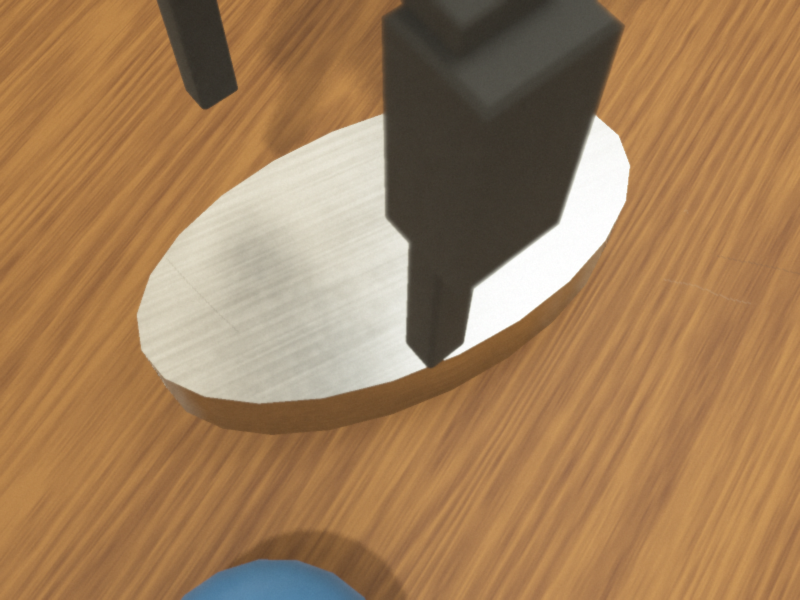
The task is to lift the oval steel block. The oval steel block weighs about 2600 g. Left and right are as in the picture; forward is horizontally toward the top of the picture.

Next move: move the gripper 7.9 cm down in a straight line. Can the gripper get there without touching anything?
No
